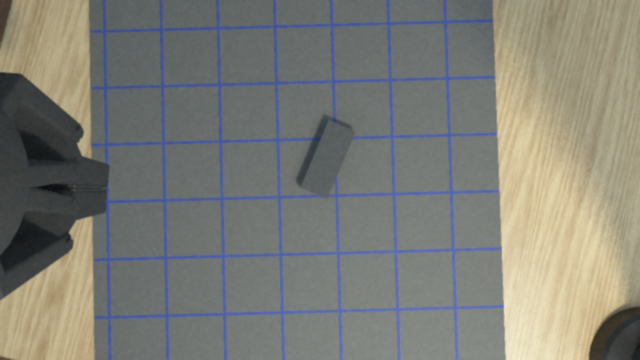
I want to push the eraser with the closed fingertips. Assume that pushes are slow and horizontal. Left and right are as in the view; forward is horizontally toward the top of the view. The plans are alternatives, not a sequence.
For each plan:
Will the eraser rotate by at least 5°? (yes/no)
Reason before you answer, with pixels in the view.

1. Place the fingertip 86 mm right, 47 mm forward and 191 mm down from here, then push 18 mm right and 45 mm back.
Center of mass: (328, 159)
Path: (294, 133) to (315, 188)
Looking along the push, its line passes 18 mm right of the center of mass.
Pushing on the right turns it counterclockwise.
Answer: yes

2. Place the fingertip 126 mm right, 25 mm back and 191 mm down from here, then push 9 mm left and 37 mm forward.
Center of mass: (328, 159)
Path: (343, 220) to (331, 174)
The line of the push goes through the center of mass.
The fingertip meets that side 54° from head-on, so it slides along it, and the force ends up left of the center of mass.
That turns it clockwise.
Answer: yes

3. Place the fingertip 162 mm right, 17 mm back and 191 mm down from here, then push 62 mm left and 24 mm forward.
Center of mass: (328, 159)
Path: (387, 210) to (311, 181)
Looking along the push, its line passes 21 mm left of the center of mass.
Pushing on the left turns it clockwise.
Answer: yes

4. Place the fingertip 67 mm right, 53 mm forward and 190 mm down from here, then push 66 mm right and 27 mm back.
Center of mass: (328, 159)
Path: (271, 125) to (351, 159)
Looking along the push, its line passes 8 mm left of the center of mass.
Pushing on the left turns it clockwise.
Answer: yes

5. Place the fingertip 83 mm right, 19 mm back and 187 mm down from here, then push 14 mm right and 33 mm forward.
Center of mass: (328, 159)
Path: (290, 213) to (307, 173)
Looking along the push, its line passes 11 mm left of the center of mass.
Pushing on the left turns it clockwise.
Answer: yes

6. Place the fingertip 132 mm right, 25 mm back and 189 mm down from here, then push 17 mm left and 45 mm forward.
Center of mass: (328, 159)
Path: (350, 221) to (330, 165)
The line of the push goes through the center of mass.
The fingertip meets that side 47° from head-on, so it slides along it, and the force ends up left of the center of mass.
That turns it clockwise.
Answer: yes
